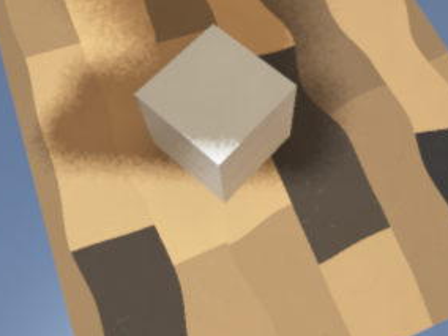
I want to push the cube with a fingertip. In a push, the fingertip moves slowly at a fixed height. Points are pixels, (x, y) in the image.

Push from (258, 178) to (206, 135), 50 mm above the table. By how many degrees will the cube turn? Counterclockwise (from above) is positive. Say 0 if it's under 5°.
-22
